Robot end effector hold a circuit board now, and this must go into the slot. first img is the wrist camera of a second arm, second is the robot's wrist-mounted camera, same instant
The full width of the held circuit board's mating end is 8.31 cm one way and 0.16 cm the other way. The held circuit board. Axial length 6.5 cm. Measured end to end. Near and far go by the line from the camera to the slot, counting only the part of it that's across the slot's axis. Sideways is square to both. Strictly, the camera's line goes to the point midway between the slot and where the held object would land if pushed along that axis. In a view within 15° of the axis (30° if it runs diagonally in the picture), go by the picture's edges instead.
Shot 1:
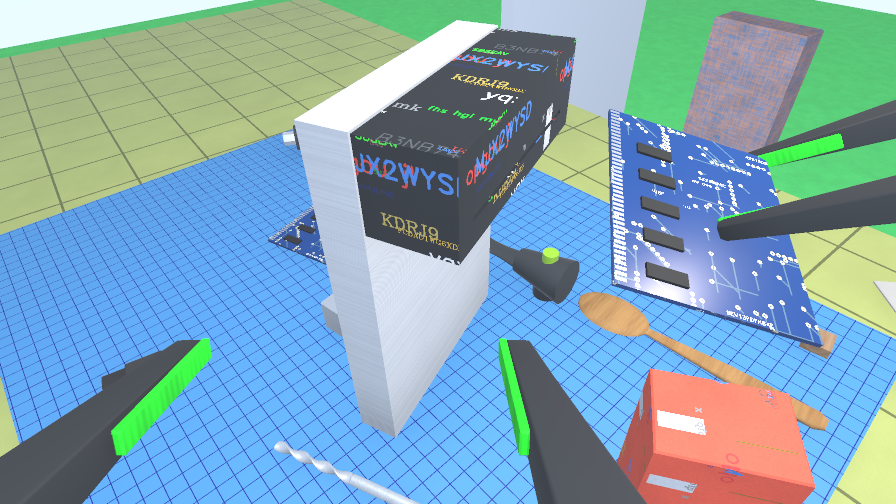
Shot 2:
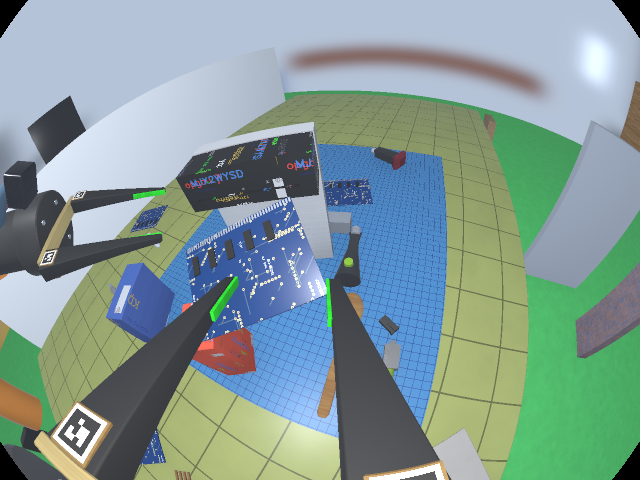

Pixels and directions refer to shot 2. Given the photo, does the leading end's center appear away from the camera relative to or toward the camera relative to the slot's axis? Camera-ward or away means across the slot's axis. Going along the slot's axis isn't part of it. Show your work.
Shot 2: leading end at [233, 224], slot at [245, 192]
Shot 1: leading end at [610, 184], slot at [523, 156]
Let g be the gap along the axis, d the offset away from shot 2's camera, and s the offset to the right in shot 2
s ≈ 0.2 mm
In shot 2 it looks 22.1 mm out along the axis: 0.64 g + 0.77 d = 22.1
In shot 1 it looks 30.0 mm out along the axis: 0.96 g - 0.03 d + 0.28 s = 30.0
Solving: g = 31.3 mm, d = 2.7 mm
So: Away

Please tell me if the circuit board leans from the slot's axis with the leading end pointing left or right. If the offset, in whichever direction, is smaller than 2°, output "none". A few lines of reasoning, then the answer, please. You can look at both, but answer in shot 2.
Leading end at [233, 224]
50 mm back along its center line: [250, 297]
If it were straight, that would be at [212, 292]
The difference has a component of 39.0 px right
At about 1.82 px/mm, that's 39.0 / 1.82 = 21.4 mm
Its rear end leans asin(21.4 / 50) = 25° that way, so its leading end points left
So: Left

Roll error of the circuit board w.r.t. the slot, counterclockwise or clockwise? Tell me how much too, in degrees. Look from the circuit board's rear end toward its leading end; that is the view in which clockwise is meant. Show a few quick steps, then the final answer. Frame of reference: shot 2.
Across its leading end, its midline runs from [188, 249] to [287, 197]
Matched to the slot, that would run from [183, 246] to [289, 202]
So it's rolled about 8° counterclockwise
So: 8° counterclockwise

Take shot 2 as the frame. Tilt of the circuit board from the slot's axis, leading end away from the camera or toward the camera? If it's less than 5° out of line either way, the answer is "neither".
neither

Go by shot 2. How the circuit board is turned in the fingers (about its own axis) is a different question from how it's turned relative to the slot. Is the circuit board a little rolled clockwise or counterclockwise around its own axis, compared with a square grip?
Counterclockwise
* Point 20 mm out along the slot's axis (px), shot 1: [578, 169]
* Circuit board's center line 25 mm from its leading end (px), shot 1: [680, 205]
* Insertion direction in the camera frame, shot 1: [-0.89, -0.27, 0.37]
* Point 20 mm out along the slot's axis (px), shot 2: [238, 210]
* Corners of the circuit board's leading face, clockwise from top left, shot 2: [187, 248], [287, 197], [287, 198], [189, 249]
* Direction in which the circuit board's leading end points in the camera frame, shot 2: [-0.36, -0.83, 0.42]
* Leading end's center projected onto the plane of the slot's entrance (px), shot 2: [244, 195]
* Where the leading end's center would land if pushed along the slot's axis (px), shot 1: [521, 164]

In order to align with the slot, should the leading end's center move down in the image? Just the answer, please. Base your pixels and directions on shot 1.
No

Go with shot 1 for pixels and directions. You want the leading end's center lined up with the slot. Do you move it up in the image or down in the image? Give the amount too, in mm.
2.6 mm up

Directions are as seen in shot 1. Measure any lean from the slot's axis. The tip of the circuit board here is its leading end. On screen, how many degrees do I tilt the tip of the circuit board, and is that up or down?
5°, down

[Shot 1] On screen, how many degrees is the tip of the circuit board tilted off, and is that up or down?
5°, up
